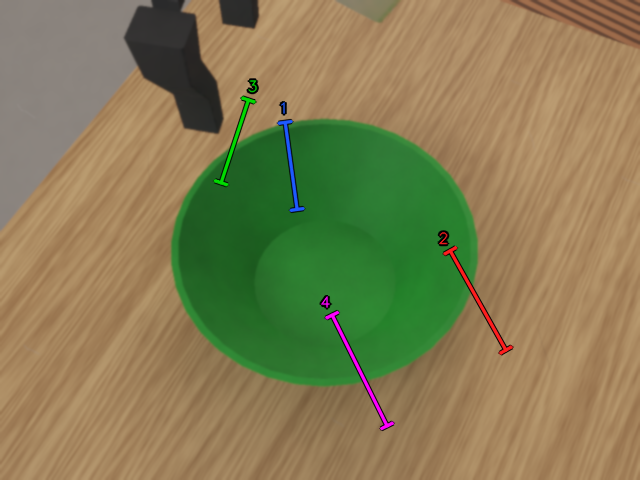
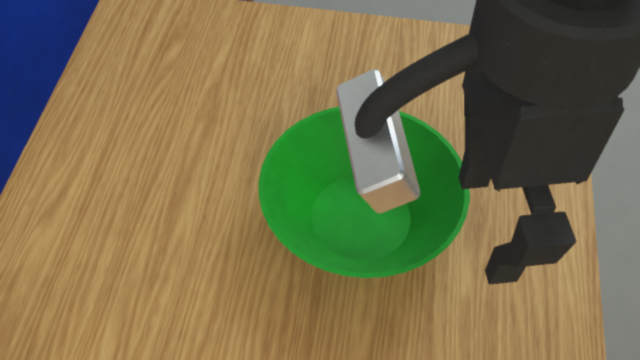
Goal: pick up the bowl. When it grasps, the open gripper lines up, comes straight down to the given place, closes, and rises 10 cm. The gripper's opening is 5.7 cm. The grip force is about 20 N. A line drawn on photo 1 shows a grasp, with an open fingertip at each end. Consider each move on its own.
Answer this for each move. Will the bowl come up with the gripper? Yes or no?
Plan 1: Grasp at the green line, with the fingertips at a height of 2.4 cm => No
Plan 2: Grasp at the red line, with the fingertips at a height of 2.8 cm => No
